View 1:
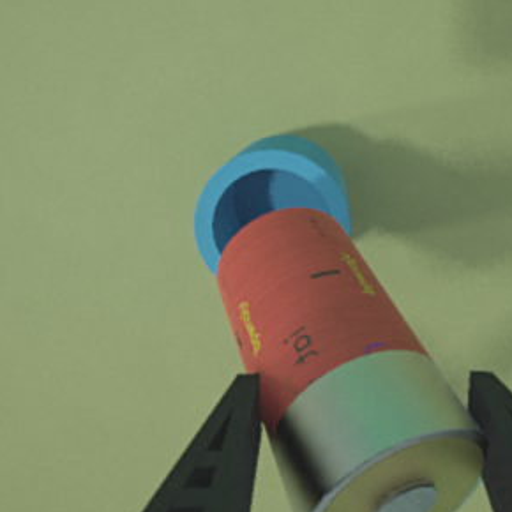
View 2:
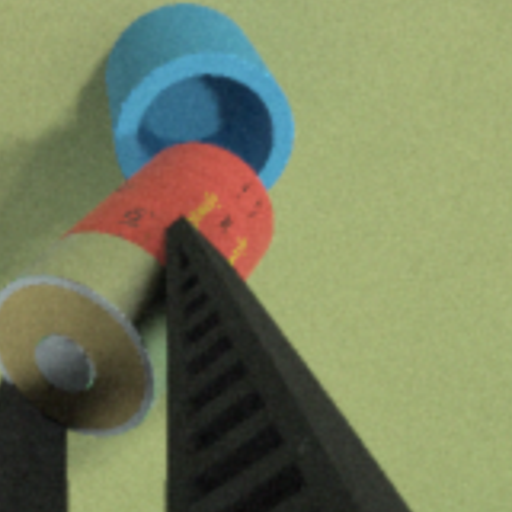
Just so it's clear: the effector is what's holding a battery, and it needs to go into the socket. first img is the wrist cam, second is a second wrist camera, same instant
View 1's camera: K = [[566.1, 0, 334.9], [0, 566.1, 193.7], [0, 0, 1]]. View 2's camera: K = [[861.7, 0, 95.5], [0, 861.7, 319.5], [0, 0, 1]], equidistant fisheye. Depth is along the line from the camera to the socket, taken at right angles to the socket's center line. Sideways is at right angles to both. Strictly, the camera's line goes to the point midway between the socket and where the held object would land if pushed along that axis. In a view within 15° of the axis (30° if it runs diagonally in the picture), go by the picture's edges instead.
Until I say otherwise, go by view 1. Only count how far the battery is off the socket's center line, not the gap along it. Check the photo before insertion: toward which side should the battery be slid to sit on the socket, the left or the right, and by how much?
The left, 6 mm
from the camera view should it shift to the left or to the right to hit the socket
to the left
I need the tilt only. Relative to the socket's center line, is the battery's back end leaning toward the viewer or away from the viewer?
Away
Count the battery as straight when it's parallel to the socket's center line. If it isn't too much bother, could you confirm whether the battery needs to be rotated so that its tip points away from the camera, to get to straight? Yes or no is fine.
Yes
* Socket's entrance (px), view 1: (272, 227)
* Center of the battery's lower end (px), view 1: (284, 264)
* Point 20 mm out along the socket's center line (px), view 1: (265, 247)
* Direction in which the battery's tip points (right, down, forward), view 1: [-0.37, -0.52, 0.77]
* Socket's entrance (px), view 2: (205, 139)
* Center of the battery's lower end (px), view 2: (204, 211)
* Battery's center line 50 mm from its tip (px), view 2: (97, 327)
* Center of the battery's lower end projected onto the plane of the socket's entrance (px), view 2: (186, 152)
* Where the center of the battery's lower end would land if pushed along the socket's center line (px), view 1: (292, 230)
